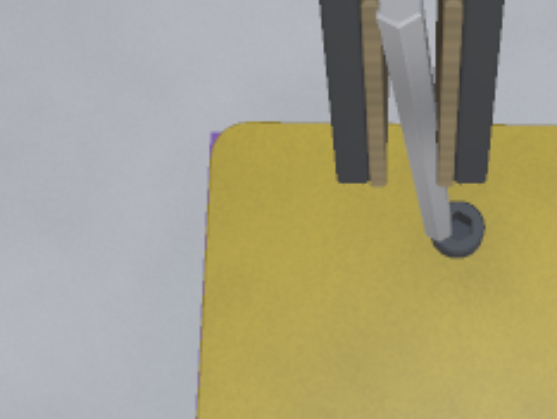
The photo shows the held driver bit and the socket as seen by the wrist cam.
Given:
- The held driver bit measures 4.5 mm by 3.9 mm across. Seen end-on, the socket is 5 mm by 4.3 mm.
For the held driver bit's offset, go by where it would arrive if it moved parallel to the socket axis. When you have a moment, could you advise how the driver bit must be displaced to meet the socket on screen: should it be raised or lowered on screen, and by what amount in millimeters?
Raised, 0.8 mm

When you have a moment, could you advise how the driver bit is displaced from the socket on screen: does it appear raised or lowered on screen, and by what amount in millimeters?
Lowered, 0.8 mm

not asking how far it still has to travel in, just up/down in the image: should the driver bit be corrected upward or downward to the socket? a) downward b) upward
b

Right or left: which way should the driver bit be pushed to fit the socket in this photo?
It should be pushed to the right.

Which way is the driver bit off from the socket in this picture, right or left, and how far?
Left, 3.0 mm

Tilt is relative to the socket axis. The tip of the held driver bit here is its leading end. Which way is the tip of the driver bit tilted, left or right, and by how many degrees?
Right, 5 degrees

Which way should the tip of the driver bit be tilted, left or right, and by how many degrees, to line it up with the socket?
Left, 5 degrees

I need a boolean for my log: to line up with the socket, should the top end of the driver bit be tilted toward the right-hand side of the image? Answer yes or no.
yes

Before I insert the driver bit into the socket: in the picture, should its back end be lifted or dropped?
Dropped
